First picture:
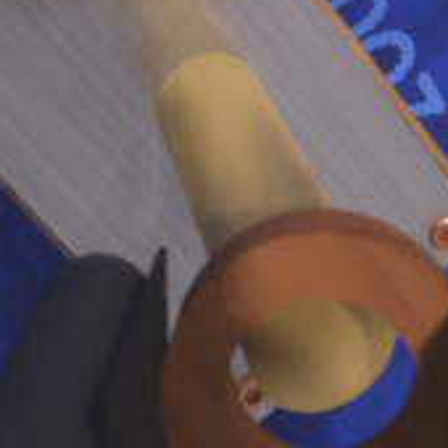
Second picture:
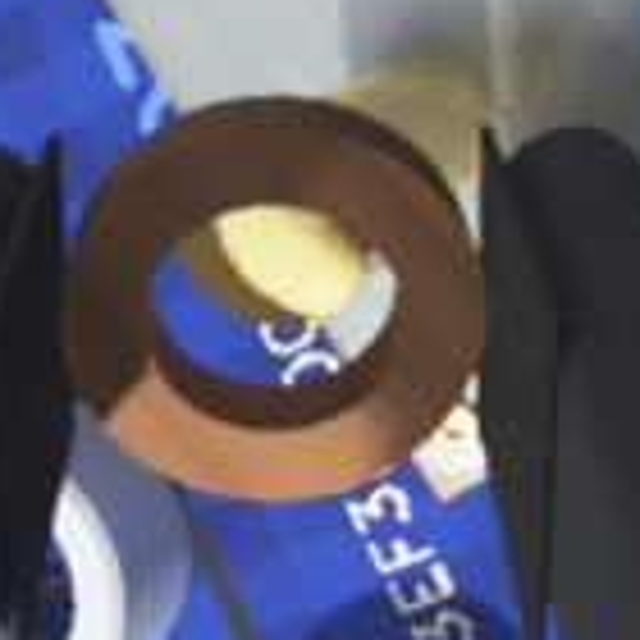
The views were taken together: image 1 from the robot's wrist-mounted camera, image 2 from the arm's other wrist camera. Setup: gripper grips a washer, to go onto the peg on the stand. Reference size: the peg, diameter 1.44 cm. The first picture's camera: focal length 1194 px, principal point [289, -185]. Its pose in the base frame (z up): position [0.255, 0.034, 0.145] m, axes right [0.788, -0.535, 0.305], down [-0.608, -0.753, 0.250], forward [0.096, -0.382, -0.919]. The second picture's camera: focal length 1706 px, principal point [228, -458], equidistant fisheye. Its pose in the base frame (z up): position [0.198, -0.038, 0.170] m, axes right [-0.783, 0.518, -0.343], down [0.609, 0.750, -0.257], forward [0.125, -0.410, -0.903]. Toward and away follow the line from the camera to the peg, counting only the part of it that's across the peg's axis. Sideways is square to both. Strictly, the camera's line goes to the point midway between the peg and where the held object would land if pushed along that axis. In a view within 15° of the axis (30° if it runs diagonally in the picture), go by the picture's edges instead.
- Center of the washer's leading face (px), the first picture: [322, 359]
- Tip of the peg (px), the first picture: [323, 342]
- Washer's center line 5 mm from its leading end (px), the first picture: [323, 386]
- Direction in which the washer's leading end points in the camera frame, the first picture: [0.02, 0.00, 1.00]
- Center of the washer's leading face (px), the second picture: [272, 280]
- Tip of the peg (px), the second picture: [271, 225]
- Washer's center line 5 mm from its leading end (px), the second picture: [273, 312]
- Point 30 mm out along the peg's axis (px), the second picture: [109, 323]
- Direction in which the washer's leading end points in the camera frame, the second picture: [0.02, 0.00, 1.00]
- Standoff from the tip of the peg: 5.7 mm
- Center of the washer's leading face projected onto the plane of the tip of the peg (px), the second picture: [296, 263]
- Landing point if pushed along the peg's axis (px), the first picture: [304, 320]

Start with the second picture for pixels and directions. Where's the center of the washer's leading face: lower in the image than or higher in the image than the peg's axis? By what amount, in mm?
Lower, 2.6 mm

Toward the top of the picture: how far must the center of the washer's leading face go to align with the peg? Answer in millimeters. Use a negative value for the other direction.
2.6

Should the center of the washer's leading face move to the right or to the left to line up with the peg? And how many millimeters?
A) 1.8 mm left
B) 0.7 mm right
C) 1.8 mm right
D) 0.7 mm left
A

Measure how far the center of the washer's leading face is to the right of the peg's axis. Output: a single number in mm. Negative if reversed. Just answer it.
1.8

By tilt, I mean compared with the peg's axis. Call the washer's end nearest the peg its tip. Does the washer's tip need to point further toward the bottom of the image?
Yes

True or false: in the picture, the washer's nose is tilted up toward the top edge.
True

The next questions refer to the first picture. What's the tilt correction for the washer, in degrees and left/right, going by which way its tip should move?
10° left

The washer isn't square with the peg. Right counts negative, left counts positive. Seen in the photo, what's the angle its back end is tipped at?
10°
